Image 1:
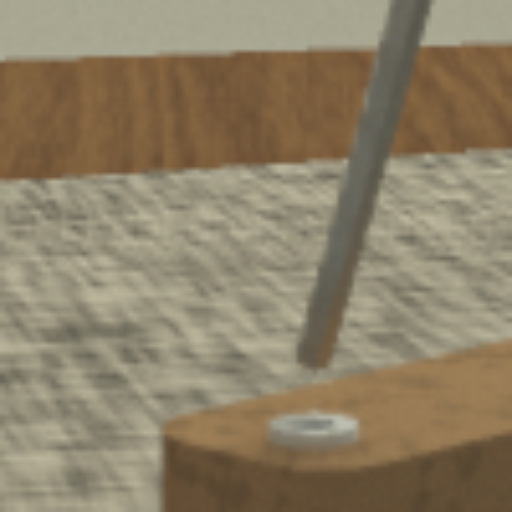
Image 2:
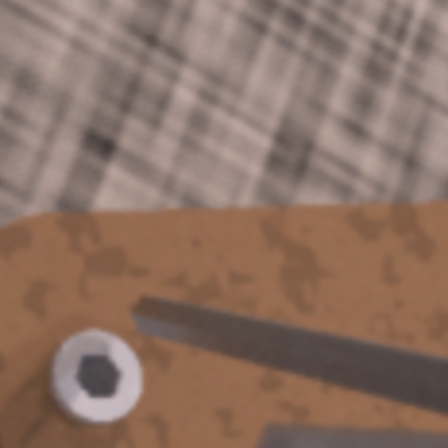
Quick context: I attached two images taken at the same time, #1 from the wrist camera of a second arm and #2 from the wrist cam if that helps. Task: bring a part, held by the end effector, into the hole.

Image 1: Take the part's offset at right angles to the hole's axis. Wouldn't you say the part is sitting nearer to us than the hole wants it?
No

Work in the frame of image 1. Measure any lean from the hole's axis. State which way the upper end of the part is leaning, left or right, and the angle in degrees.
Right, 12.4 degrees

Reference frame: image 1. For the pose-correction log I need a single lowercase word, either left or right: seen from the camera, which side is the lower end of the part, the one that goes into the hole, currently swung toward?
left

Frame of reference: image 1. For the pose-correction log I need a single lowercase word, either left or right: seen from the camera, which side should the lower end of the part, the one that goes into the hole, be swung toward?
right

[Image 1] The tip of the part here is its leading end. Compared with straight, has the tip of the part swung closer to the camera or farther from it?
farther
